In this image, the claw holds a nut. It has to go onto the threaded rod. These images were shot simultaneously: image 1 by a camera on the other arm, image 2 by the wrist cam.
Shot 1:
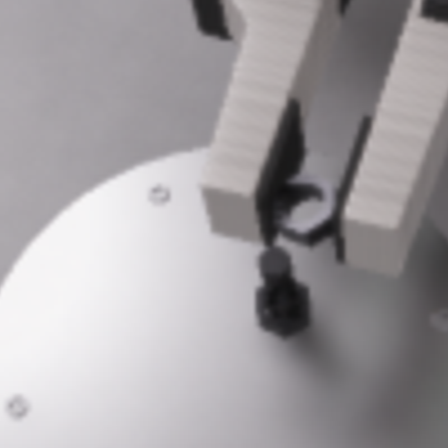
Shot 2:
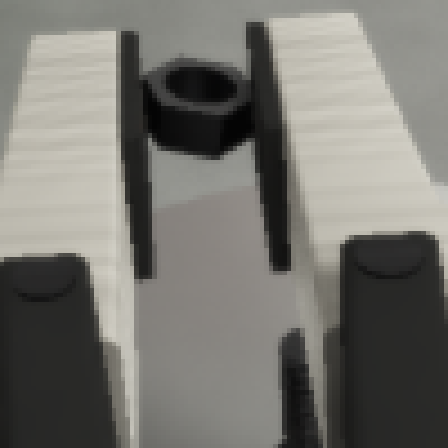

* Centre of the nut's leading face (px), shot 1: (311, 219)
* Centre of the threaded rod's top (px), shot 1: (274, 259)
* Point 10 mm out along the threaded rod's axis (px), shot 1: (268, 232)
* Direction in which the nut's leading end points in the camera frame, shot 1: [0.18, 0.49, 0.85]
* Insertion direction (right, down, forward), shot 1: [0.01, 0.46, 0.89]
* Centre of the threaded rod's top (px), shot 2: (307, 345)
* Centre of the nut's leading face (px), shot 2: (194, 130)
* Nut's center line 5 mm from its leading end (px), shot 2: (200, 85)
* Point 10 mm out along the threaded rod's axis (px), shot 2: (304, 265)
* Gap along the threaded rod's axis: 24.3 mm
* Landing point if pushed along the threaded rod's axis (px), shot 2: (211, 329)
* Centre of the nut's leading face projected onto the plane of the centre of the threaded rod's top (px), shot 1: (321, 288)
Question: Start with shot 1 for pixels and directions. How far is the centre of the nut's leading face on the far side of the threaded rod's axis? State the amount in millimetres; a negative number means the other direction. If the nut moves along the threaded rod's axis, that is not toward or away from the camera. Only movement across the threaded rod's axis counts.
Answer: -7.0
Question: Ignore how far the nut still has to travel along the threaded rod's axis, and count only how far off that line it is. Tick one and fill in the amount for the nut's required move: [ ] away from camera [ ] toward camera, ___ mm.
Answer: Away from camera, 7.0 mm
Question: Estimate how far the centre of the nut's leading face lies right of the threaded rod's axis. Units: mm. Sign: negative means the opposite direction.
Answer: 7.1
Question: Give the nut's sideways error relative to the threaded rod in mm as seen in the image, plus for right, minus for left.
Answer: +7.1 mm
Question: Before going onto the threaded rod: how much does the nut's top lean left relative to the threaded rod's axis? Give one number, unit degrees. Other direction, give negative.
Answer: 9
